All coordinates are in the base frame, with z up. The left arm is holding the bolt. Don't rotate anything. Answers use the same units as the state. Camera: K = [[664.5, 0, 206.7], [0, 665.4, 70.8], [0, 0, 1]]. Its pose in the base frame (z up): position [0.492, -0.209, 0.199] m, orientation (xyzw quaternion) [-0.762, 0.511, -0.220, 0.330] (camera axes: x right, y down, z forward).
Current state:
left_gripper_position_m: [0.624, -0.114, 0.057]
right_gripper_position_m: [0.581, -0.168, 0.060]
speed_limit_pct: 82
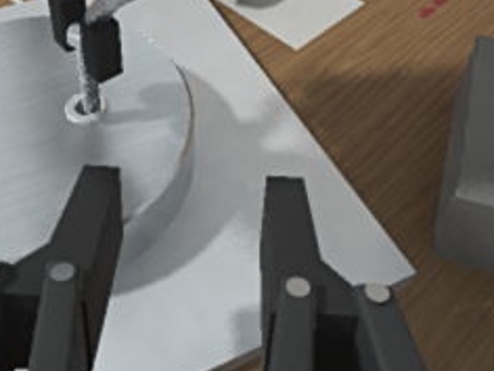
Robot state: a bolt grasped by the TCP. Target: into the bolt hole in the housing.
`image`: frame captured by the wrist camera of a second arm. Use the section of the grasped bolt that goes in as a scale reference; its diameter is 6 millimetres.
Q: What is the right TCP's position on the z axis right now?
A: 0.060
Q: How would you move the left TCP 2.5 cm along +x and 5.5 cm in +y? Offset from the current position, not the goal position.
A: [0.025, 0.055, 0.000]
